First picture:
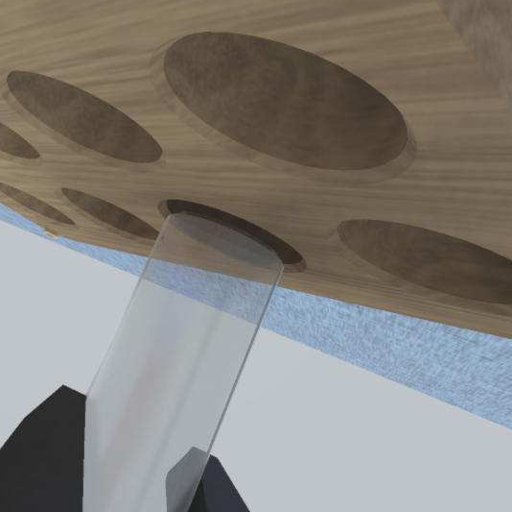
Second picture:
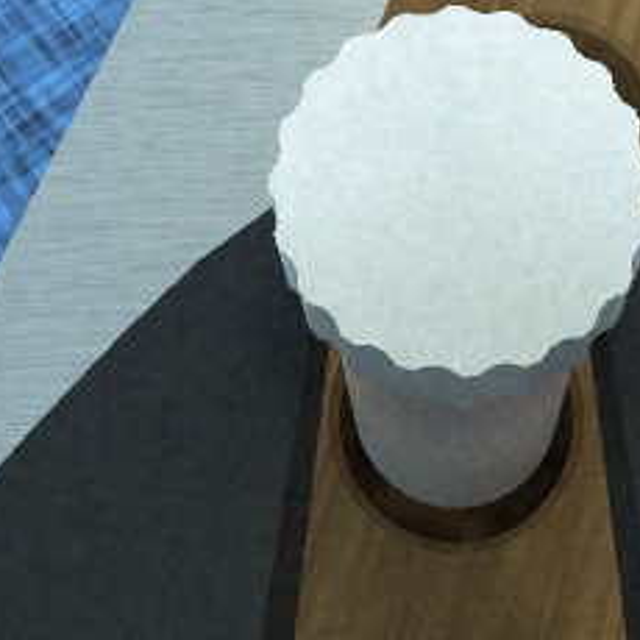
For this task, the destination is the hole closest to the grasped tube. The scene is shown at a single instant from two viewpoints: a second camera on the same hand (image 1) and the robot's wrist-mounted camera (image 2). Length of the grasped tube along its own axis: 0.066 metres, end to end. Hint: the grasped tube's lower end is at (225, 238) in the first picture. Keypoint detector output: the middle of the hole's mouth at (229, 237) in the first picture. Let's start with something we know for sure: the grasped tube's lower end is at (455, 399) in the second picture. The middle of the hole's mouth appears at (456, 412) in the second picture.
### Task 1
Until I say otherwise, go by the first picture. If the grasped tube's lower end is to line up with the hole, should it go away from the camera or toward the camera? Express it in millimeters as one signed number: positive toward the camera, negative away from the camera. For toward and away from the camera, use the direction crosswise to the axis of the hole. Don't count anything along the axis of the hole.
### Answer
1.2
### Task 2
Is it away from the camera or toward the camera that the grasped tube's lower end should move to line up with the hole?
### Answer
Toward
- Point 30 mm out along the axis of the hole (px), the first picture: (161, 398)
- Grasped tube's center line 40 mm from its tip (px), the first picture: (132, 456)
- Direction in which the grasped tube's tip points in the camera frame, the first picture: [0.43, -0.86, 0.28]
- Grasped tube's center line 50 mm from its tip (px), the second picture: (459, 249)
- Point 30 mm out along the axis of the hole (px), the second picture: (456, 334)
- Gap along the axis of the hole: 0.2 mm
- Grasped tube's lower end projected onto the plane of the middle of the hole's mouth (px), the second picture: (455, 399)
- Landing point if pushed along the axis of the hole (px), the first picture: (226, 237)
